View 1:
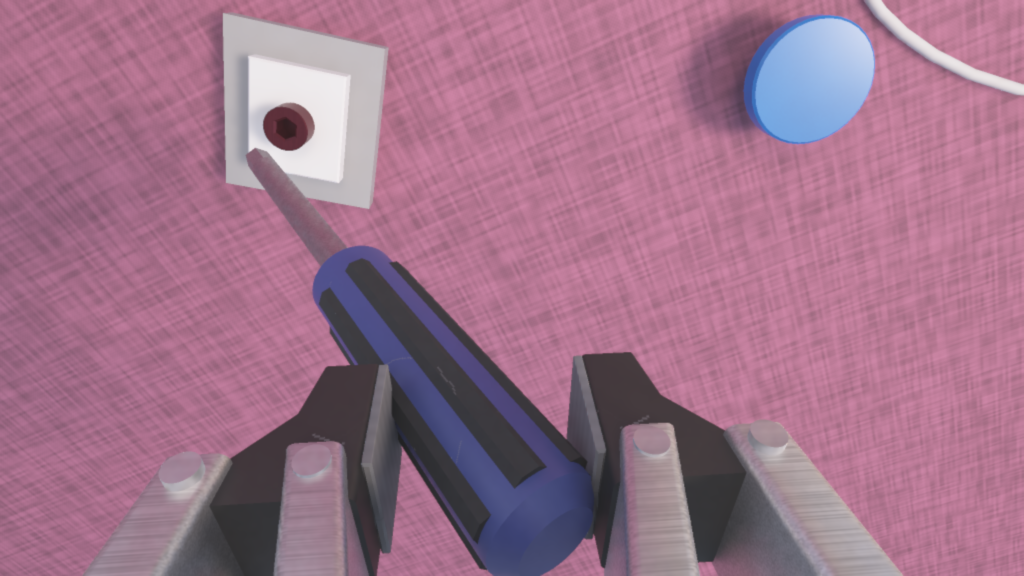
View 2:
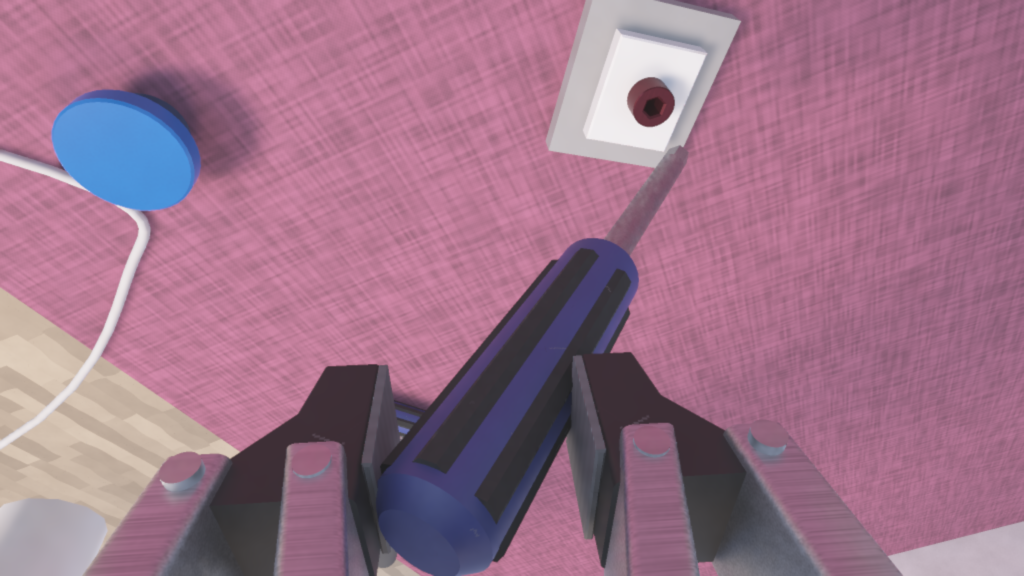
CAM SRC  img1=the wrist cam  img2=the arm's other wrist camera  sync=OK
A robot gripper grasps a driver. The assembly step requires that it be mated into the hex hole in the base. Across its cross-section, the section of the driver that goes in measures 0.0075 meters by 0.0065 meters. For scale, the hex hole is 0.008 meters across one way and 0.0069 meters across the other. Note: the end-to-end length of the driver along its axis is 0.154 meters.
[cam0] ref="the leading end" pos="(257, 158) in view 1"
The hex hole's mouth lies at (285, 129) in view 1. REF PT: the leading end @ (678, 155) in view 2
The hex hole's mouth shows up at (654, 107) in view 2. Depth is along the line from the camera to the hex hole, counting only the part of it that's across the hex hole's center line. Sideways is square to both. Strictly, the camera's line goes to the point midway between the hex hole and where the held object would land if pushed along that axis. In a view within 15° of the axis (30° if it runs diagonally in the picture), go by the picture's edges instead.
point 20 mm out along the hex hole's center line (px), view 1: (266, 141)
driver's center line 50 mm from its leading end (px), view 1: (307, 222)
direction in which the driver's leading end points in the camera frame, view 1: [-0.57, -0.48, 0.67]
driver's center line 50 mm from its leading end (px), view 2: (638, 215)
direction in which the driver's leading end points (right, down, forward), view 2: [0.43, -0.50, 0.75]
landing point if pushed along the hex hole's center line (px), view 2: (645, 106)
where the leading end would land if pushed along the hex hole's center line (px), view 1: (295, 131)
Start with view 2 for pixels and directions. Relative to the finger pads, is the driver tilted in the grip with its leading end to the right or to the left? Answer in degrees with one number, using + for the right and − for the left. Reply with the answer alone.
+30
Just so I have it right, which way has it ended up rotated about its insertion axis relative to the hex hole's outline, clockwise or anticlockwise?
Anticlockwise
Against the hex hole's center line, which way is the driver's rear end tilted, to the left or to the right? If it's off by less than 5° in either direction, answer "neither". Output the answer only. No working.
left
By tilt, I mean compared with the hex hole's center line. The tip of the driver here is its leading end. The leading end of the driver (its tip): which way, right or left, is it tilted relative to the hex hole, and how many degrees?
Right, 19°
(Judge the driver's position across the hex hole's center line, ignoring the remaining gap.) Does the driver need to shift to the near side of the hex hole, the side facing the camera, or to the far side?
far
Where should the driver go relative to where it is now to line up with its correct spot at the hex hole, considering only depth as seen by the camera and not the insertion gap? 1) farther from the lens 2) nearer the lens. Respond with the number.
1
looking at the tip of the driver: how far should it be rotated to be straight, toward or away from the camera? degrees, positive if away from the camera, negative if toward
-27°
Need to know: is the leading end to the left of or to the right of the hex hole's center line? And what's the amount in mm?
left, 2.4 mm
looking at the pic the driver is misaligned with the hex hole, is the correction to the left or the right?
to the right
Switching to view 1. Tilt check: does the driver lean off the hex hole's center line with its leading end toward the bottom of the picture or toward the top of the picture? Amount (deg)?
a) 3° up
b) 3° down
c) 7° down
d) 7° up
d
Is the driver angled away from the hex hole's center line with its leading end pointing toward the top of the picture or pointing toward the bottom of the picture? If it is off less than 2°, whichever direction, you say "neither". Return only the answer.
up
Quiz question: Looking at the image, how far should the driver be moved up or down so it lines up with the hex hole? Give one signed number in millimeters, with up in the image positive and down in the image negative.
+0.8 mm
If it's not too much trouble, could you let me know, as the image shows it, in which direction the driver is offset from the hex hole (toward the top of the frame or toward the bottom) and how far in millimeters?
Toward the bottom of the frame, 0.8 mm
